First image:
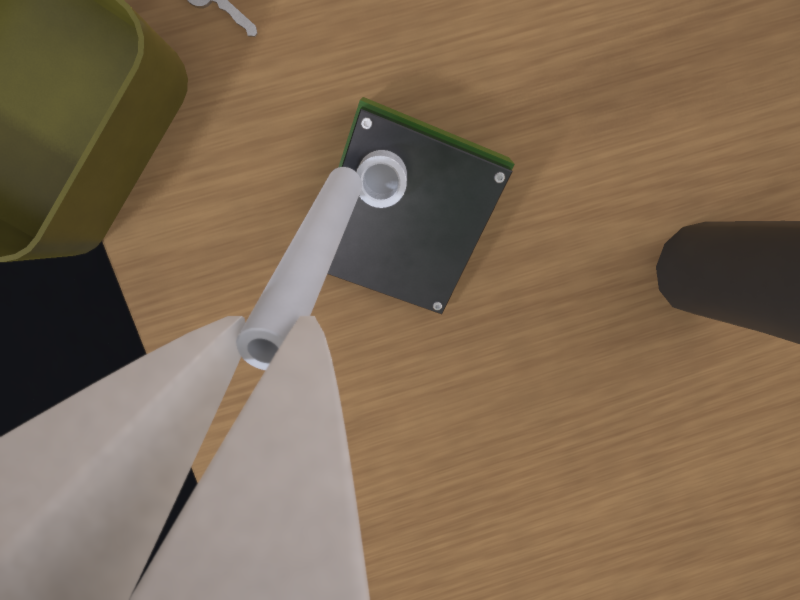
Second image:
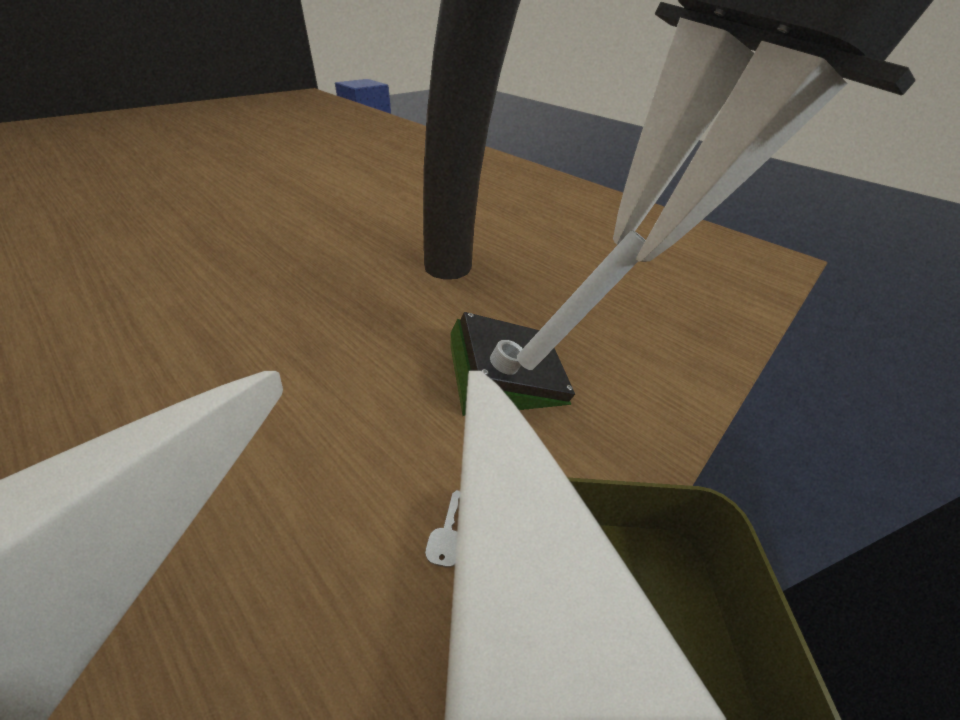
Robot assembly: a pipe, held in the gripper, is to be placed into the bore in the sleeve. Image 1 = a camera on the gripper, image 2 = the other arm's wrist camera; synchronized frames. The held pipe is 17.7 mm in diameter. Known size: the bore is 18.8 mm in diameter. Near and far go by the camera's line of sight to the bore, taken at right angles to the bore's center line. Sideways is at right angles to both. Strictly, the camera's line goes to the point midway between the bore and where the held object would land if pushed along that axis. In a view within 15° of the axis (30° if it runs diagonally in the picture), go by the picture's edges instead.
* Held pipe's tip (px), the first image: (345, 183)
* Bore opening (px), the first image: (380, 182)
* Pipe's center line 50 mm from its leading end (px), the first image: (322, 230)
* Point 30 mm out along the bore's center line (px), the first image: (376, 198)
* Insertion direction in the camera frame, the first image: [0.03, -0.47, 0.88]
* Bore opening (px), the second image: (512, 350)
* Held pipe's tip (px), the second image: (525, 361)
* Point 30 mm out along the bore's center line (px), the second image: (528, 324)
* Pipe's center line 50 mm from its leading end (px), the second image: (565, 319)
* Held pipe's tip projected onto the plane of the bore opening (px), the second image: (523, 365)
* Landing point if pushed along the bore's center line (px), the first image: (346, 181)
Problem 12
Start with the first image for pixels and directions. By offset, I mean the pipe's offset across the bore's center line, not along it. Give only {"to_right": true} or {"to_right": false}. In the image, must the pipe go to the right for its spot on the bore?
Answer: {"to_right": true}
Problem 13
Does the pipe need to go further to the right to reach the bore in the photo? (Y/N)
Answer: Y
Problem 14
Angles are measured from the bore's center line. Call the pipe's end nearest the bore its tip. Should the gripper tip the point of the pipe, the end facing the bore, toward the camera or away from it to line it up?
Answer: Away from it
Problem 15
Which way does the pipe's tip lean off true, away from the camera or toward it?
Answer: Toward
